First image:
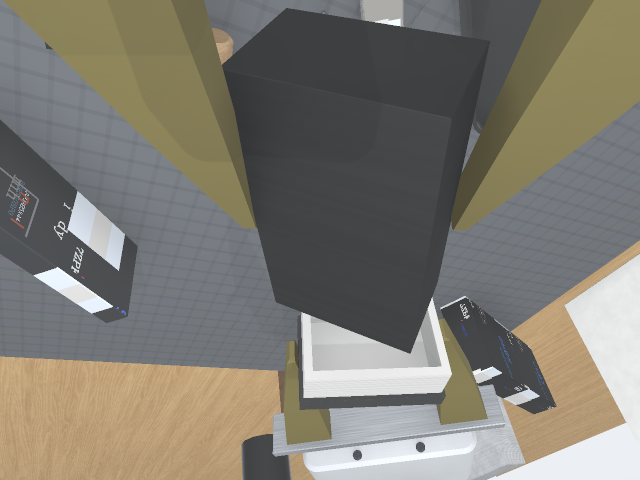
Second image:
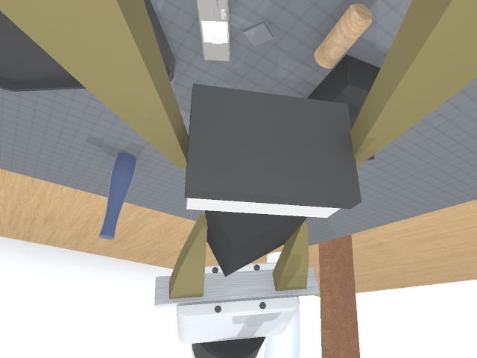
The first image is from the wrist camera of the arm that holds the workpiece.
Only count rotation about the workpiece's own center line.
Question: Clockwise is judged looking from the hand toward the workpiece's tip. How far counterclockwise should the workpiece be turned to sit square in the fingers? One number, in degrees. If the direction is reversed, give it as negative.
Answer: 24
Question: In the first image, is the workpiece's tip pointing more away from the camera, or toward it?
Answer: away
